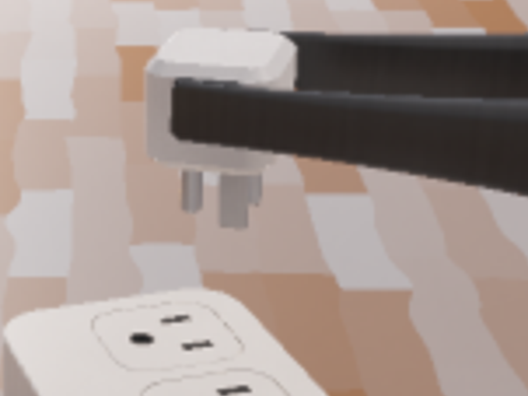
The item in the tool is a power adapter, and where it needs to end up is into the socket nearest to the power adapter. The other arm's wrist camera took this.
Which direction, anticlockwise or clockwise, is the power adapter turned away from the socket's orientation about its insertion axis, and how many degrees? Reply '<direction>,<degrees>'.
clockwise,38
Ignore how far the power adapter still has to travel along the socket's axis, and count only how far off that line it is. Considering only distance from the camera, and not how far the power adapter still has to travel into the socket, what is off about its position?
It is too far from the camera
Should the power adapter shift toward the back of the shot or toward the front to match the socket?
Toward the front
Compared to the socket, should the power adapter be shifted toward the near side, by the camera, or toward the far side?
Toward the near side, 3.7 mm.
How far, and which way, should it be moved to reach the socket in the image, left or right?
9.9 mm left
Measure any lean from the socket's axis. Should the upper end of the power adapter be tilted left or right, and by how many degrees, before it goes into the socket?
Right, 2 degrees
